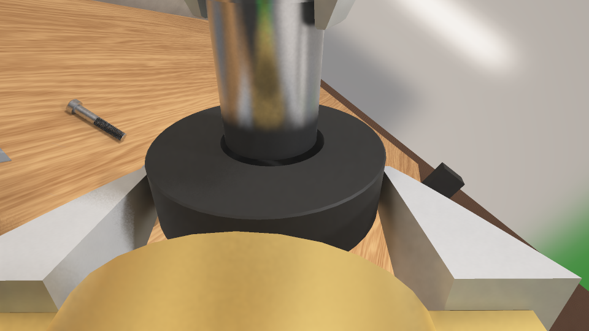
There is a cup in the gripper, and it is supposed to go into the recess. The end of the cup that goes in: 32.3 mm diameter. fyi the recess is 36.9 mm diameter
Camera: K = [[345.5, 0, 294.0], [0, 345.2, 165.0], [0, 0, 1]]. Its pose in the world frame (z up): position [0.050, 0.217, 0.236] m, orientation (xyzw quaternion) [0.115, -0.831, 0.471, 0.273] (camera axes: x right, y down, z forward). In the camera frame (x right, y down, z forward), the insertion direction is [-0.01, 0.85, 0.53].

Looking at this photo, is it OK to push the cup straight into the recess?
Yes. It's lined up and straight, so slide it straight in.
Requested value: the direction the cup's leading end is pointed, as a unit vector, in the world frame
[-0.56, 0.00, -0.83]
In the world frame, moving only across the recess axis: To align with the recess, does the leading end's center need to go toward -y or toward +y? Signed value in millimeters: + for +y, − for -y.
0.1
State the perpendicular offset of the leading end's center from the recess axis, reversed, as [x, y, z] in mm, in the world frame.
[-0.4, 0.1, 0.3]
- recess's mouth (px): [272, 138]
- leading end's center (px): [271, 136]
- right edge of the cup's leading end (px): [316, 135]
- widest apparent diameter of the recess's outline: 104 px
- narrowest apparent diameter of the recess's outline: 48 px
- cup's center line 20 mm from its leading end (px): [269, 81]
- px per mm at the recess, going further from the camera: 1.3
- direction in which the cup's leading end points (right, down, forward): [-0.01, 0.85, 0.53]
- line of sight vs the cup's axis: 62.7 degrees
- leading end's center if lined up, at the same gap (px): [272, 136]
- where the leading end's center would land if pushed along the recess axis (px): [271, 138]
